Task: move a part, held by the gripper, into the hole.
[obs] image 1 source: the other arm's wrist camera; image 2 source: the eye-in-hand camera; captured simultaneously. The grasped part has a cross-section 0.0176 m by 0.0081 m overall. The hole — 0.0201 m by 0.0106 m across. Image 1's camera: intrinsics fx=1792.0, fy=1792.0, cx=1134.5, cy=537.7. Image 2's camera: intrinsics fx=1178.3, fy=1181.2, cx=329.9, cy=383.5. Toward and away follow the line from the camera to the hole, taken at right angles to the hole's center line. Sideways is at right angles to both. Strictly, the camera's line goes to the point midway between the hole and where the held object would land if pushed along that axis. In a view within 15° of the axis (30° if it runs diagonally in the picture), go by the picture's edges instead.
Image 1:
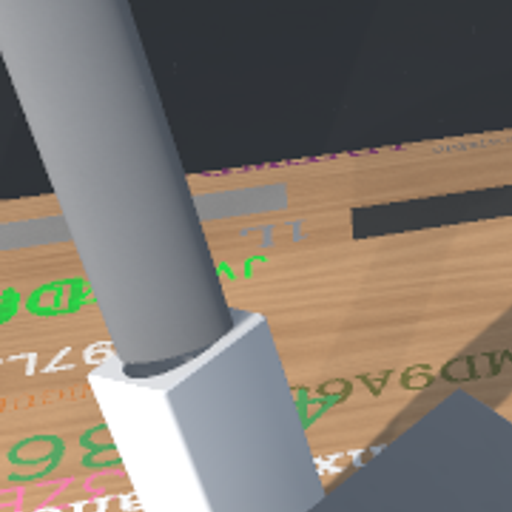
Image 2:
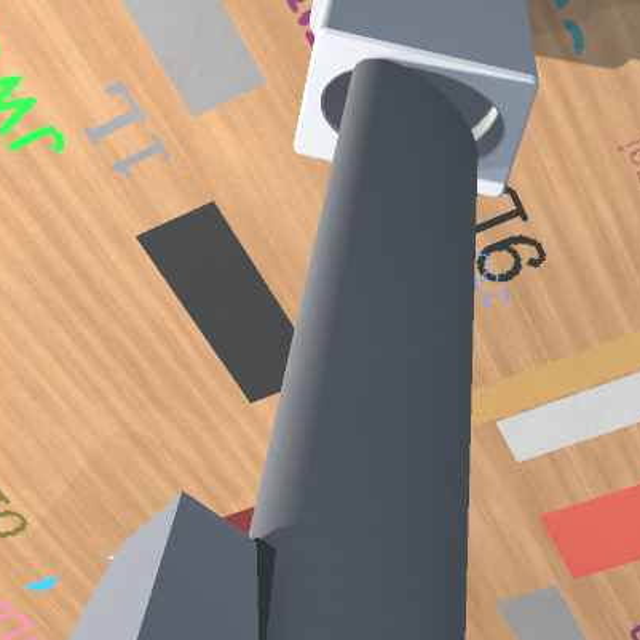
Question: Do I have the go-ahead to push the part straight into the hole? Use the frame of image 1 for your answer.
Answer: Not yet. Swing the part's back end 3° away from the camera, pivoting on its tip. Turn it 31° counterclockwise, as seen from its back end. Then guide it straight in.

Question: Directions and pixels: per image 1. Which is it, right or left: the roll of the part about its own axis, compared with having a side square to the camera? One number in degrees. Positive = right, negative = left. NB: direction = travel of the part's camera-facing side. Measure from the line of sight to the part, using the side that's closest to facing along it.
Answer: 9
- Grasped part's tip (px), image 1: [177, 340]
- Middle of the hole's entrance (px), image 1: [177, 343]
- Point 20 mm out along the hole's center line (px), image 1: [136, 233]
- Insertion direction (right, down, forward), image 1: [-0.02, 0.77, 0.63]
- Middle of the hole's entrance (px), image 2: [413, 117]
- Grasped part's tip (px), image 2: [415, 118]
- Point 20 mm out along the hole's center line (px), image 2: [408, 204]
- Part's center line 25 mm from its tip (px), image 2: [401, 240]
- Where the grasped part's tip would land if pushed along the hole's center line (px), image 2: [415, 116]
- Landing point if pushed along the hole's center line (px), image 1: [178, 342]

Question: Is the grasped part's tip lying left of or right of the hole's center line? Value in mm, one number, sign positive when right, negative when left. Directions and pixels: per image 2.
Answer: 0
